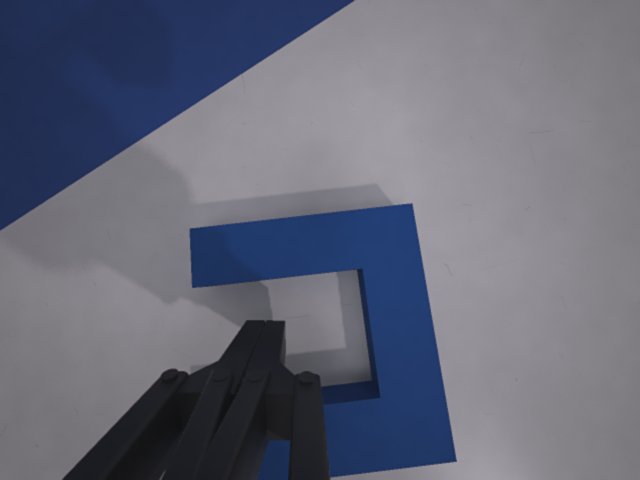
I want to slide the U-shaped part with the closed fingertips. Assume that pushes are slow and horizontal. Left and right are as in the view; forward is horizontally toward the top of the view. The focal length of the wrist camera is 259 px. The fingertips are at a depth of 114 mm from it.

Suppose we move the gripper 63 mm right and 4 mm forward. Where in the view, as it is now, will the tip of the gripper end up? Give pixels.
(408, 326)

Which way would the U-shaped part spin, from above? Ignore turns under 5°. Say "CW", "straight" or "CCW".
straight
